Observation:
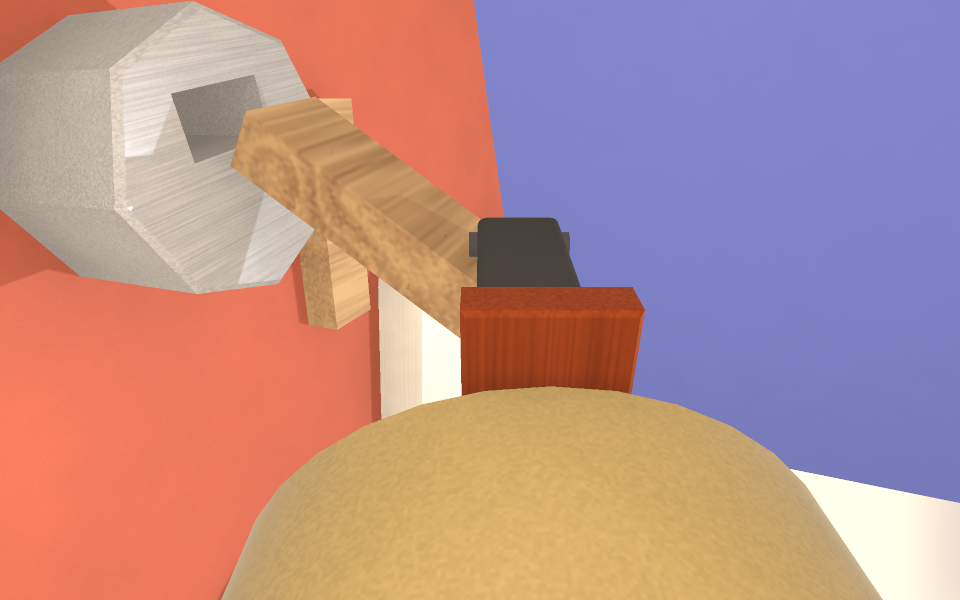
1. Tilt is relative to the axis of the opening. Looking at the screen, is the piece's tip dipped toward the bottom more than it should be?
No

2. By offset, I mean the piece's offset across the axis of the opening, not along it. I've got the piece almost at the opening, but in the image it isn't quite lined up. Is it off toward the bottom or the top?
bottom

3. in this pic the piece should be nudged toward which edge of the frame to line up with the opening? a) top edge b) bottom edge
a

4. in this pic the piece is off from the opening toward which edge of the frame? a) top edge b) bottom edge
b

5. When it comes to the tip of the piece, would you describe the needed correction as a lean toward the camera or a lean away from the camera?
Away

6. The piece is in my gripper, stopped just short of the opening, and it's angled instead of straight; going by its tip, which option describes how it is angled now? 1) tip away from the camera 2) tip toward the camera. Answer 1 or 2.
2

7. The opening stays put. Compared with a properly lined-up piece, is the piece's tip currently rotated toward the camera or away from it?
The tip is rotated 8° toward the camera.

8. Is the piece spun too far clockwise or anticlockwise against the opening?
clockwise

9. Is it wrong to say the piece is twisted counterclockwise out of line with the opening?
Yes

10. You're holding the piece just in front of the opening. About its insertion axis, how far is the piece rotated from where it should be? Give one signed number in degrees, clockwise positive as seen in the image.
+4°

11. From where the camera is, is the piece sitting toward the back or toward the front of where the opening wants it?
back
